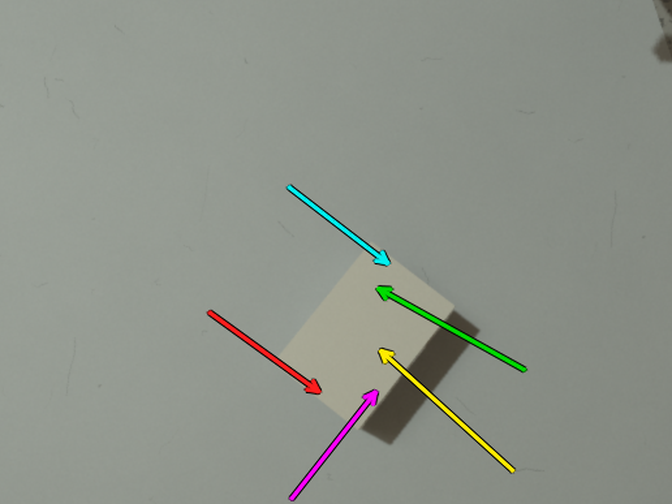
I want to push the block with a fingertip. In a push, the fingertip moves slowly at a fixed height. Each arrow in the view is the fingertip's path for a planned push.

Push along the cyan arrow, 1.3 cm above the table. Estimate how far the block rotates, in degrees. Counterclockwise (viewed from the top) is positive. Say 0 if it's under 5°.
-49
